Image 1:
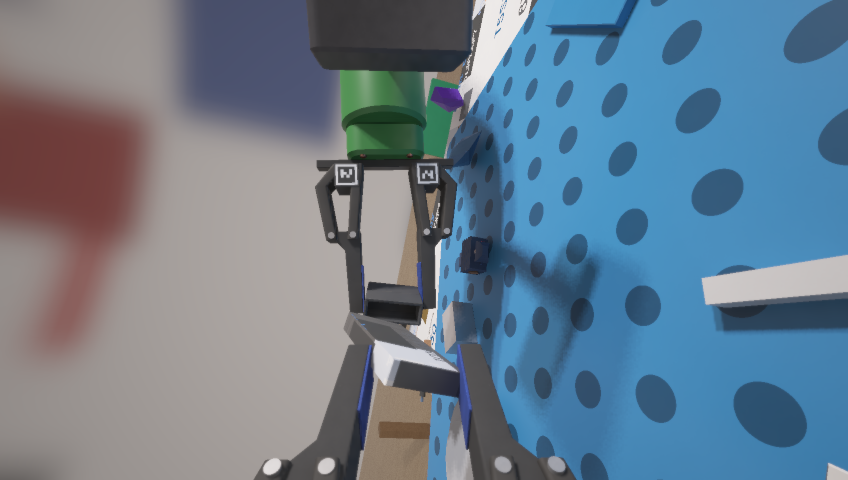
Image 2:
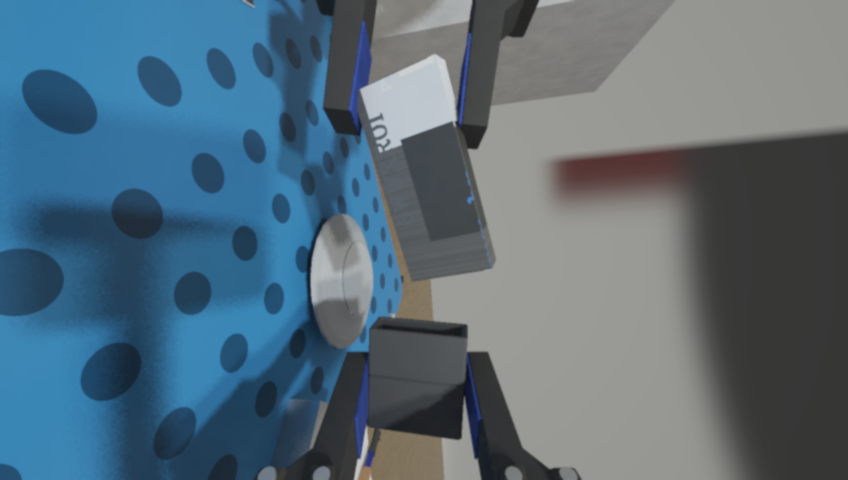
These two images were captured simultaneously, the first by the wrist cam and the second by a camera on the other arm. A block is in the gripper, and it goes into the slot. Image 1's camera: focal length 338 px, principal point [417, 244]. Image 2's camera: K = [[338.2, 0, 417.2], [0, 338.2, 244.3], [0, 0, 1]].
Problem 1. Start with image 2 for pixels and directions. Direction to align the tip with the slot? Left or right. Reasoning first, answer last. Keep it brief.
Tip at [453, 271], slot at [420, 326]
Gap along the axis ≈ 23.7 mm
Pushed straight in, it lands at [450, 327]
Its miss has a component of 30.4 px right
Scale that way ≈ 2.42 px/mm
Offset = 30.4 / 2.42 = 12.6 mm
Answer: Left
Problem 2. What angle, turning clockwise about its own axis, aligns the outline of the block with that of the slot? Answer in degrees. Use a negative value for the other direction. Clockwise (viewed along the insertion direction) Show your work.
Across its tip, its midline runs from [416, 277] to [494, 264]
Matched to the slot, that would run from [413, 280] to [494, 261]
So it's rolled about 14° clockwise
Answer: -14
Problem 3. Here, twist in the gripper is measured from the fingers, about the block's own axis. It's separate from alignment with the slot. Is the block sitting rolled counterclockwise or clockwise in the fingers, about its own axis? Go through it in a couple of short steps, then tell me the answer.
Across its tip, its midline runs from [416, 277] to [494, 264]
Square in the fingers, that would run from [413, 282] to [494, 260]
So it's rolled about 20° clockwise
Answer: Clockwise
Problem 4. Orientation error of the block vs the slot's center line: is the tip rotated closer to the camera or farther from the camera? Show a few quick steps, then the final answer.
If it were straight, the block would be seen about 79° from end-on
It's seen about 72° from end-on
Its tail end leans 79 - 72 = 7° closer to the camera, so its tip points farther from the camera
Answer: Farther
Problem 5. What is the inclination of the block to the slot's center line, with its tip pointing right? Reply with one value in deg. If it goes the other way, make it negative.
19
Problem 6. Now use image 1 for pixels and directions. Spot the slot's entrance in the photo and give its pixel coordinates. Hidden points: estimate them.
[393, 312]
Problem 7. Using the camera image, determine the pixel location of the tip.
[372, 326]
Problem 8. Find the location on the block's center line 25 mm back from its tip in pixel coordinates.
[386, 339]
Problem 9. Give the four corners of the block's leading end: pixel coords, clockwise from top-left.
[349, 311], [400, 324], [395, 340], [343, 328]
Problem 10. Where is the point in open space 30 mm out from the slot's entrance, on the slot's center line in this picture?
[394, 329]
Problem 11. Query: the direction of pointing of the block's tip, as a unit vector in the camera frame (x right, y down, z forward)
[-0.40, -0.05, 0.91]
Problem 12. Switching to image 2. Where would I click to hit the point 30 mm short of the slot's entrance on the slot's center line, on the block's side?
[423, 254]
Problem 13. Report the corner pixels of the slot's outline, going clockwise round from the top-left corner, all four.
[382, 318], [462, 325], [461, 335], [375, 327]
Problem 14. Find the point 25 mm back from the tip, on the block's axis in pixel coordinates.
[436, 212]
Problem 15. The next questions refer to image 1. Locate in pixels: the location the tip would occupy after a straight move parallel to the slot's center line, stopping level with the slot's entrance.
[374, 312]
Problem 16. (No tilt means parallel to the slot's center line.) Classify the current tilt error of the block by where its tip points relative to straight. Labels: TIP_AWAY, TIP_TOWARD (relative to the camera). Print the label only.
TIP_AWAY
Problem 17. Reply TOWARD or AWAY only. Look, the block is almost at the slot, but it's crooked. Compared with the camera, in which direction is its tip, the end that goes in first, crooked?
AWAY
